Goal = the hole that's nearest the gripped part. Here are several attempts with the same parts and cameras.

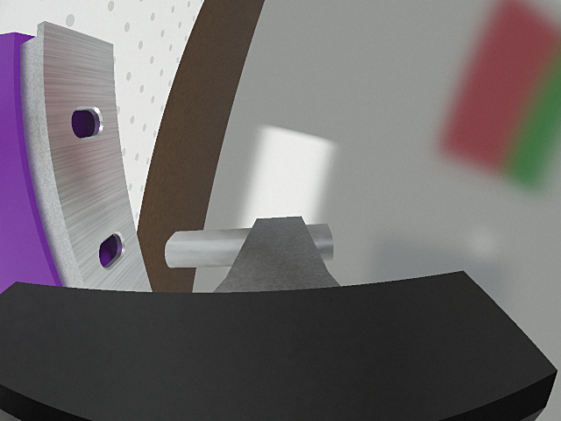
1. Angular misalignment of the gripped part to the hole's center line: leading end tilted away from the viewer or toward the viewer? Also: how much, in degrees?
0°
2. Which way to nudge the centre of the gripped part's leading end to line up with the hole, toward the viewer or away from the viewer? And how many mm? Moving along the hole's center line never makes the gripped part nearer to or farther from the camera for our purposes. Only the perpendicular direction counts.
0.0 mm
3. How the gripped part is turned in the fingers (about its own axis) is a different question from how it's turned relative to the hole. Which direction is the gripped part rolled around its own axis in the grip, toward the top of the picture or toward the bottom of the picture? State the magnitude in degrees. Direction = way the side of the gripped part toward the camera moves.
0°
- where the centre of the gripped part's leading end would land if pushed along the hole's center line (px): (112, 250)
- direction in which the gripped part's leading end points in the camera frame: [-1.00, 0.06, 0.02]

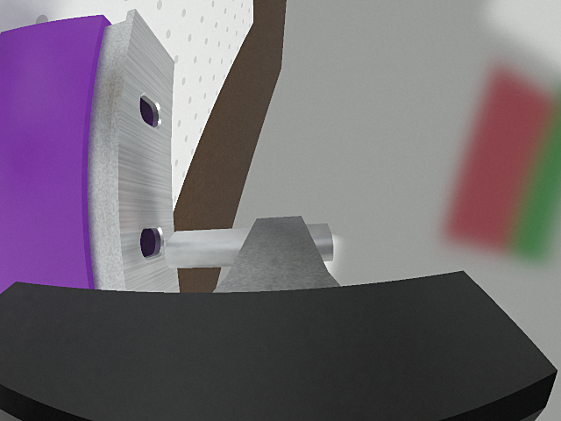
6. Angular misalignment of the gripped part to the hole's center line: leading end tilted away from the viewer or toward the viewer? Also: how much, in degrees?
0°
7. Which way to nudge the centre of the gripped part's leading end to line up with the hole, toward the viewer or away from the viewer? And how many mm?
1.8 mm toward
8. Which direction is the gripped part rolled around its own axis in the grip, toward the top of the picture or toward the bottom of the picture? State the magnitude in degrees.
1° down
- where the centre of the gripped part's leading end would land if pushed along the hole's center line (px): (155, 249)
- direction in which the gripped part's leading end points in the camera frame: [-1.00, 0.06, 0.02]

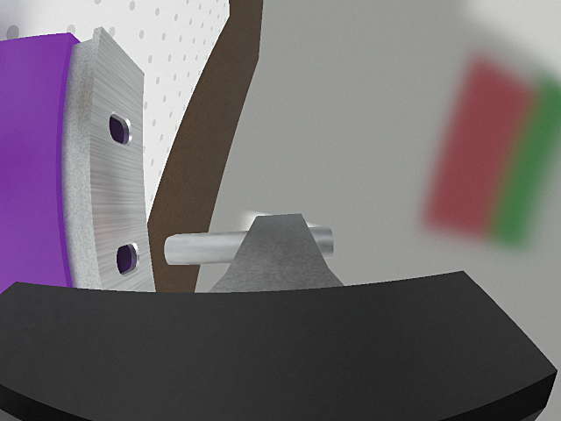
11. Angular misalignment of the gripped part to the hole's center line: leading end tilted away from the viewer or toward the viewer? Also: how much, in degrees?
4° away
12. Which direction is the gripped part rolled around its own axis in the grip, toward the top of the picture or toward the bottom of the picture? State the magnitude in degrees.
15° up
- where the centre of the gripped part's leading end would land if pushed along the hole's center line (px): (128, 251)
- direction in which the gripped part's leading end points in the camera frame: [-1.00, 0.06, 0.02]

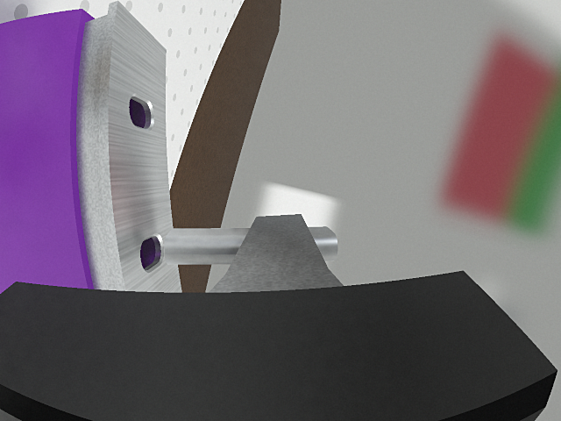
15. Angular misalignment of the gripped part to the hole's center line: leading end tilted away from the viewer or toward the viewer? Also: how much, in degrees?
9° toward
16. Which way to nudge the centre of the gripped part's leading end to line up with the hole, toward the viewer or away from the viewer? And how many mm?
2.4 mm away
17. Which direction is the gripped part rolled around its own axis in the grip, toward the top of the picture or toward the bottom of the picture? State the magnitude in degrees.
6° up
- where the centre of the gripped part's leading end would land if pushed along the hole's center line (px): (150, 246)
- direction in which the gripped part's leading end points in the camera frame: [-0.99, 0.01, -0.14]
